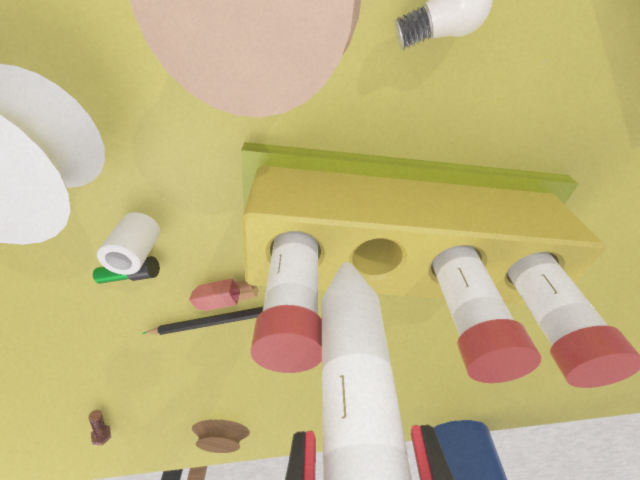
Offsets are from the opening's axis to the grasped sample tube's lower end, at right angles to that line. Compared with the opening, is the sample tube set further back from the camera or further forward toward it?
Further forward
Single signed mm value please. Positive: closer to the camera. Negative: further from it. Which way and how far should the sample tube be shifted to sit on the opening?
-13.9
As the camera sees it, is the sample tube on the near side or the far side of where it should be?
the near side
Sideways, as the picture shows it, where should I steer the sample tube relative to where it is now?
Further right
